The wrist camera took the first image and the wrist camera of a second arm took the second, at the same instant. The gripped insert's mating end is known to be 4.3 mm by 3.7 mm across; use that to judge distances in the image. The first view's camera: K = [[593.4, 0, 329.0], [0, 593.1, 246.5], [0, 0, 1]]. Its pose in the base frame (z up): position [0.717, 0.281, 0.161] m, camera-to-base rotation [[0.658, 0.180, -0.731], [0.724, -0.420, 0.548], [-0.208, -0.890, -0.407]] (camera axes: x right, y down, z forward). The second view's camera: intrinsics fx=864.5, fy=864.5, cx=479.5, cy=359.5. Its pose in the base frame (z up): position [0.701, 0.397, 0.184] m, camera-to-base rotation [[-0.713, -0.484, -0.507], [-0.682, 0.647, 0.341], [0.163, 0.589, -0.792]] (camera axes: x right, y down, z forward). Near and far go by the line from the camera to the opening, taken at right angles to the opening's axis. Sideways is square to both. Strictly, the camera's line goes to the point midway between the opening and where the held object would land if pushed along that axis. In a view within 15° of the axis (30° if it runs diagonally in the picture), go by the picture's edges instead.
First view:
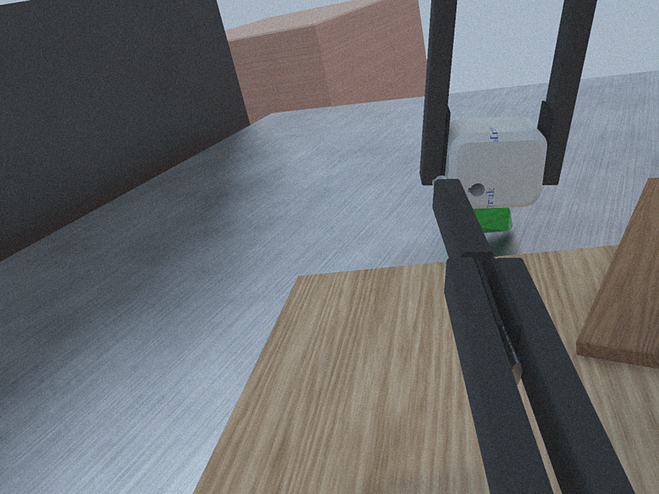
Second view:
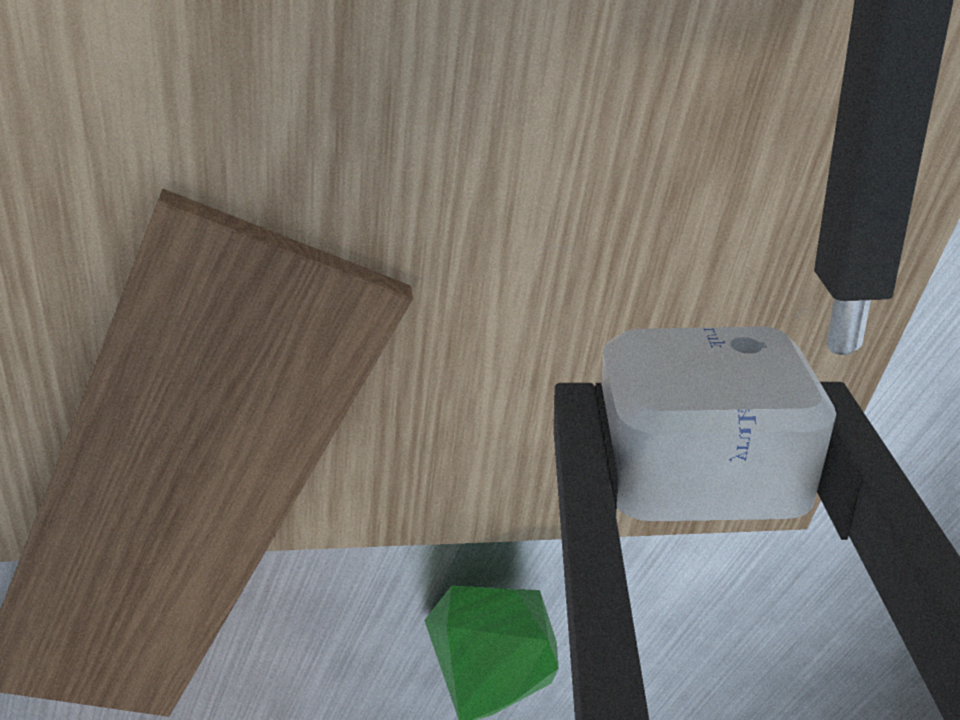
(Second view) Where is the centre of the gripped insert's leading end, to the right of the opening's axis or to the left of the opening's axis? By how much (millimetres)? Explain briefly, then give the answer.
Tip at [840, 349], opening at [745, 345]
Gap along the axis ≈ 1.7 mm
Pushed straight in, it lands at [837, 360]
Its miss has a component of 92.9 px right
Scale that way ≈ 8.09 px/mm
Offset = 92.9 / 8.09 = 11.5 mm
Answer: right, 11.5 mm

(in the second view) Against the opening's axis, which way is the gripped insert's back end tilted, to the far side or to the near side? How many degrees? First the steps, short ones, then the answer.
If it were straight, the gripped insert would be seen about 60° from end-on
It's seen about 61° from end-on
Its back end leans 61 - 60 = 1° to the far side, so its tip points to the near side
Answer: far side, 1°

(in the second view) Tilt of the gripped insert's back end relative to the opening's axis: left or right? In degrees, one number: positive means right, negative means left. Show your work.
Tip at [840, 349]
30 mm back along its center line: [881, 114]
If it were straight, that would be at [896, 116]
The difference has a component of 14.9 px left
At about 9.91 px/mm, that's 14.9 / 9.91 = 1.5 mm
Its back end leans asin(1.5 / 30) = 3° that way, so its tip points right
Answer: -3
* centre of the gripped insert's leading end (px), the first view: [440, 180]
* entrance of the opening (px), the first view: [477, 190]
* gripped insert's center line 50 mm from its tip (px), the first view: [479, 280]
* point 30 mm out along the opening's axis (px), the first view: [499, 239]
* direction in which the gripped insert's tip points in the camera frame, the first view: [0.00, -0.51, 0.86]
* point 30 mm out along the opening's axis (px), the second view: [784, 122]
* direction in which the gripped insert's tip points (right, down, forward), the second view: [0.06, 0.85, 0.52]
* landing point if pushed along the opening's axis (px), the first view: [439, 178]

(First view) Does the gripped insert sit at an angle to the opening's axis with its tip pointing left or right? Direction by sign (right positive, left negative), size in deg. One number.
-1
